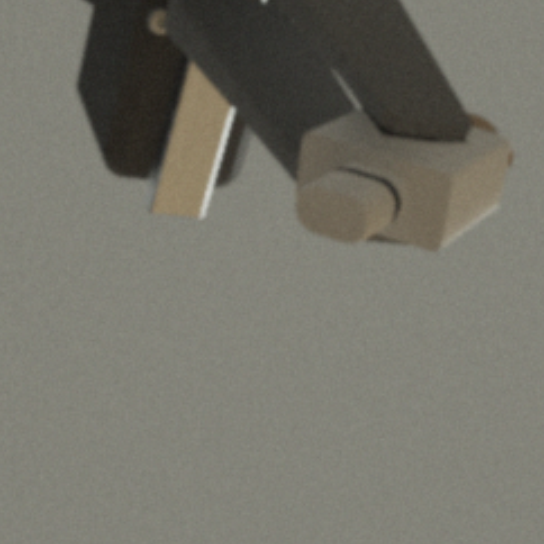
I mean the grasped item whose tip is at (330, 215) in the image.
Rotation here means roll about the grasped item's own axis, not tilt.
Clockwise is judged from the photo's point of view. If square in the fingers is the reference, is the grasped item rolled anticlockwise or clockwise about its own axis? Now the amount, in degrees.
11° anticlockwise
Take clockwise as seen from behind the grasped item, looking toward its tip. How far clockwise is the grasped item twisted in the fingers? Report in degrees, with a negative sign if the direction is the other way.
11
